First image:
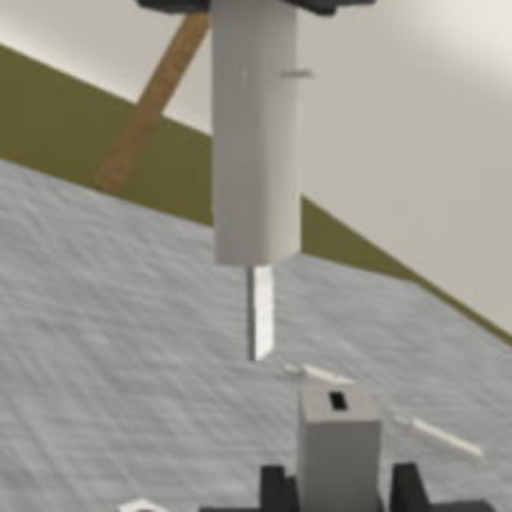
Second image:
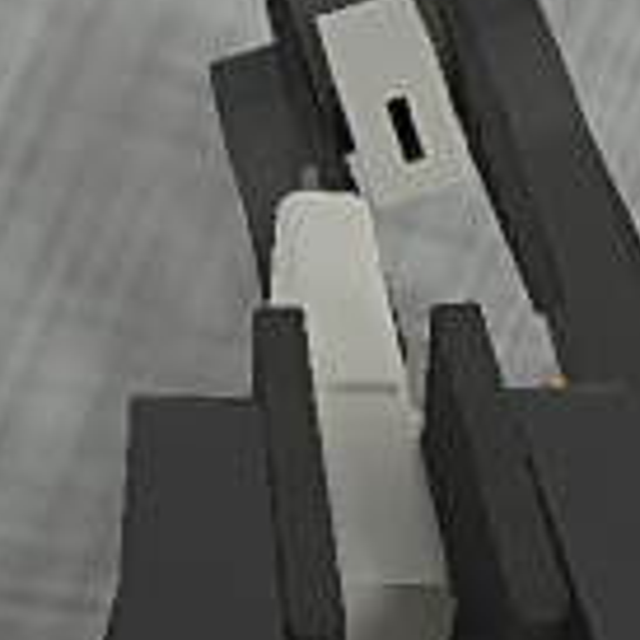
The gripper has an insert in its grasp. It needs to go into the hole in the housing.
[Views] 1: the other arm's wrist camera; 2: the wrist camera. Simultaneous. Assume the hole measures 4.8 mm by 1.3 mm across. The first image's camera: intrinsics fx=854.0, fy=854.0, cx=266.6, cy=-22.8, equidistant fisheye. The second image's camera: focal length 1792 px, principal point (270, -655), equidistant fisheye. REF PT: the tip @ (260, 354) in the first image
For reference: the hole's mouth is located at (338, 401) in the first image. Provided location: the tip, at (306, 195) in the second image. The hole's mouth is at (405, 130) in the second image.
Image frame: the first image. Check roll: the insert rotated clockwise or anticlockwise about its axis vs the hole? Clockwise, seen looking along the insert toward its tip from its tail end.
clockwise
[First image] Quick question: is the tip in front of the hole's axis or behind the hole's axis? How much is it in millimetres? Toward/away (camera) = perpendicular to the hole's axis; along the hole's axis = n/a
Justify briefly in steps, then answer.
The first image: tip at (260, 354), hole at (338, 401)
The second image: tip at (306, 195), hole at (405, 130)
Let g be the gap along the axis, d the offset away from the first image's camera, and s the offset to the right in the first image
s ≈ -6.8 mm
In the first image it looks 3.8 mm out along the axis: 0.94 g + 0.35 d + 0.02 s = 3.8
In the second image it looks 1.8 mm out along the axis: 0.48 g - 0.88 d + 0.08 s = 1.8
Solving: g = 4.3 mm, d = -0.3 mm
Answer: in front, 0.3 mm
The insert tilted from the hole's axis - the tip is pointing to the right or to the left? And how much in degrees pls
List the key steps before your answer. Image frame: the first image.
Tip at (260, 354)
20 mm back along its center line: (257, 126)
If it were straight, that would be at (265, 126)
The difference has a component of 8.5 px to the left
At about 11.83 px/mm, that's 8.5 / 11.83 = 0.7 mm
Its tail end leans asin(0.7 / 20) = 2° that way, so its tip points to the right
Answer: right, 2 deg
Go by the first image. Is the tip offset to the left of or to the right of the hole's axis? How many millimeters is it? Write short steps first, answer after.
Tip at (260, 354), hole at (338, 401)
Gap along the axis ≈ 4.4 mm
Pushed straight in, it lands at (259, 400)
Its miss has a component of 78.2 px to the left
Scale that way ≈ 11.52 px/mm
Offset = 78.2 / 11.52 = 6.8 mm
Answer: left, 6.8 mm
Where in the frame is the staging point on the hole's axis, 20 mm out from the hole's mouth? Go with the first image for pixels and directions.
(345, 179)
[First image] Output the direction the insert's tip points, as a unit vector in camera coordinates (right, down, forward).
[0.01, 0.99, -0.15]
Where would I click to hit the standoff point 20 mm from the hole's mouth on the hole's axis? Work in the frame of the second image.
(467, 297)
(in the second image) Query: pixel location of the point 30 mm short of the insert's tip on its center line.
(353, 502)
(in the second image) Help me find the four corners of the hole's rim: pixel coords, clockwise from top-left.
(384, 101), (405, 94), (426, 158), (405, 164)
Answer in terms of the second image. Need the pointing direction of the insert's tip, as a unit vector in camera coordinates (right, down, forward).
[-0.05, -0.03, 1.00]
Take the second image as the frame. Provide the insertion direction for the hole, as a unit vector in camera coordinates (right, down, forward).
[-0.09, -0.03, 1.00]
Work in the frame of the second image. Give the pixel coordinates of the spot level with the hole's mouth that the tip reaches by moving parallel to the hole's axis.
(298, 162)
